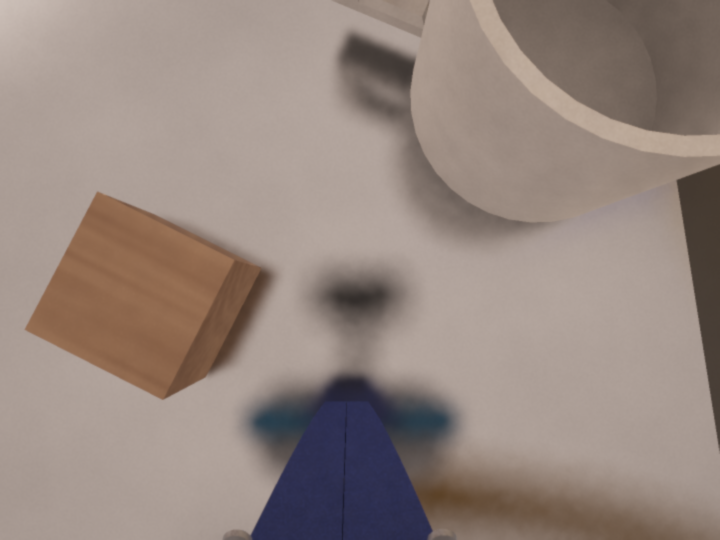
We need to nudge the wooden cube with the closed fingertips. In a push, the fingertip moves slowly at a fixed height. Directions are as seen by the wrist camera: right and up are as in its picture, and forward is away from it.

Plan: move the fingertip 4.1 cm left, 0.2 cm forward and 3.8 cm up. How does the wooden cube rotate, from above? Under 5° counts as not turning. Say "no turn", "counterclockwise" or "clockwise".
counterclockwise

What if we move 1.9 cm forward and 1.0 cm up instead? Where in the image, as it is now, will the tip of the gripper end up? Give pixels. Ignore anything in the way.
(348, 359)

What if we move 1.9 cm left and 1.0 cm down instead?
(276, 445)

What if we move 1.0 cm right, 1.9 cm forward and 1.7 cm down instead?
(381, 449)

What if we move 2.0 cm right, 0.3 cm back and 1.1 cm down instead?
(423, 455)

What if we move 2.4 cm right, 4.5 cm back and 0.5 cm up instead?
(470, 445)

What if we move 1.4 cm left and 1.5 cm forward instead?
(301, 395)

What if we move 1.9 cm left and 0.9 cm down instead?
(276, 443)

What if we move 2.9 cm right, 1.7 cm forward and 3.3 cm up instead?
(446, 280)
